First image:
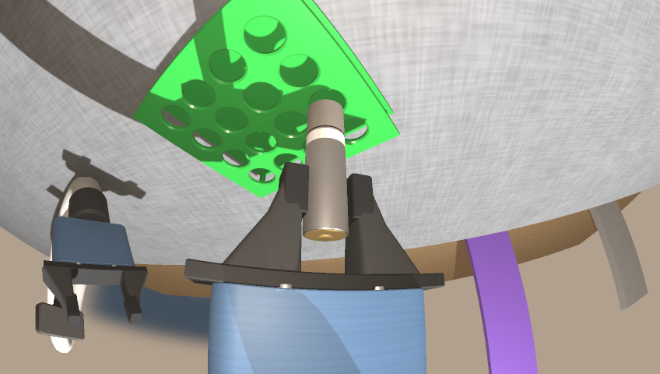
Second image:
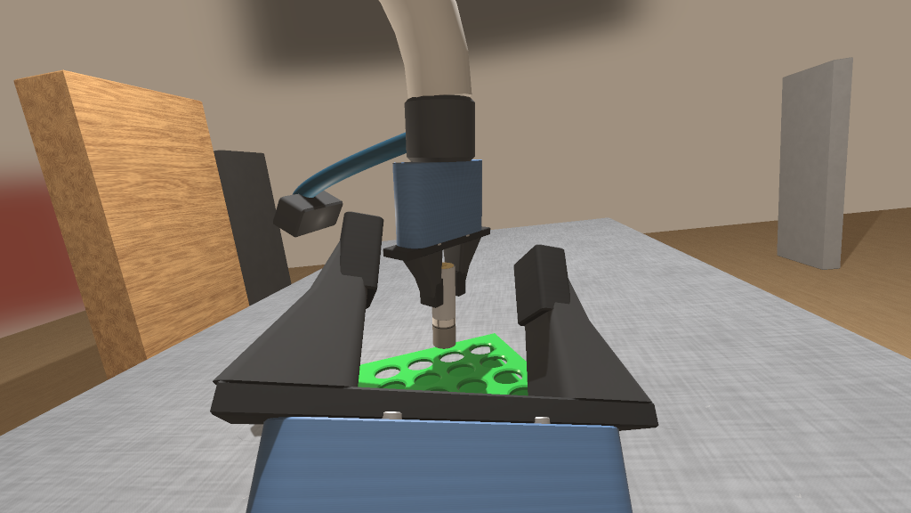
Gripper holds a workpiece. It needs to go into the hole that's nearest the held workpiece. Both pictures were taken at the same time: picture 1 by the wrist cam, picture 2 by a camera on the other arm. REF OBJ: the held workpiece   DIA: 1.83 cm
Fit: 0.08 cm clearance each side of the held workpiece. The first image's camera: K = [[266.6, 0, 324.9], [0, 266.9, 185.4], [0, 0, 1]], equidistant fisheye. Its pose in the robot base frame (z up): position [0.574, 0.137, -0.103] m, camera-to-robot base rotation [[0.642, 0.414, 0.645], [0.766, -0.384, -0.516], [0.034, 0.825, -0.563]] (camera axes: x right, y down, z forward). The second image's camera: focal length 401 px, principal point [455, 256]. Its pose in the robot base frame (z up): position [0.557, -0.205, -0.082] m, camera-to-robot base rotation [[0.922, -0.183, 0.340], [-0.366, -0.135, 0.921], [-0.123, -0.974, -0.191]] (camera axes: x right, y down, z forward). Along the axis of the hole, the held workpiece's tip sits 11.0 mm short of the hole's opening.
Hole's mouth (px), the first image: [327, 104]
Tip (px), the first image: [325, 111]
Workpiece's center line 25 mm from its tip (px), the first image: [325, 151]
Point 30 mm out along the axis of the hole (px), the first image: [330, 143]
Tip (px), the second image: [444, 343]
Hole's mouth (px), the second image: [451, 355]
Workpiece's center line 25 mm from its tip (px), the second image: [443, 314]
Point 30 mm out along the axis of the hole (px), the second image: [447, 320]
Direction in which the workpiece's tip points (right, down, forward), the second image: [0.01, 0.96, 0.26]
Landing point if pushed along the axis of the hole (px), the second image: [446, 356]
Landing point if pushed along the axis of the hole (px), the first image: [324, 98]

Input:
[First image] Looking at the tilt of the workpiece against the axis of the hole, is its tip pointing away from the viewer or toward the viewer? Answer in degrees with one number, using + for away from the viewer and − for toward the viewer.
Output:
-7.3

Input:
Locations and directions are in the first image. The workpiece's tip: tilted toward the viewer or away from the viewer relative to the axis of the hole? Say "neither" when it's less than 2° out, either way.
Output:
Toward

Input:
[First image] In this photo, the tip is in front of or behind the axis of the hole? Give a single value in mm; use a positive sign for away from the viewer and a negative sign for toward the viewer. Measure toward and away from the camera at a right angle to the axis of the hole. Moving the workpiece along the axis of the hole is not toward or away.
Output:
-4

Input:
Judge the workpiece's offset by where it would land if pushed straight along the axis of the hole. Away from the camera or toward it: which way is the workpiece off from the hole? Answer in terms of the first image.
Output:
toward

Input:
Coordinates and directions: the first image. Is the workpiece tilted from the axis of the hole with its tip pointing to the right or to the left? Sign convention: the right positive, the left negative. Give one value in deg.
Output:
2.3

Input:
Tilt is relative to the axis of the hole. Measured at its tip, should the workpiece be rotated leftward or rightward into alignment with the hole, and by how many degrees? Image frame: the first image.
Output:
Leftward, 2.3°
